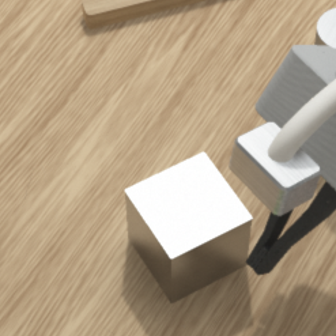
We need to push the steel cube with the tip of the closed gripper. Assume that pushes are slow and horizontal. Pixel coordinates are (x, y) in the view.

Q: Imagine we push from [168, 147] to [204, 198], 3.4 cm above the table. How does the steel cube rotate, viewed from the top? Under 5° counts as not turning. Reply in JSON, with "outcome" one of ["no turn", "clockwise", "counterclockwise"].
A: {"outcome": "clockwise"}
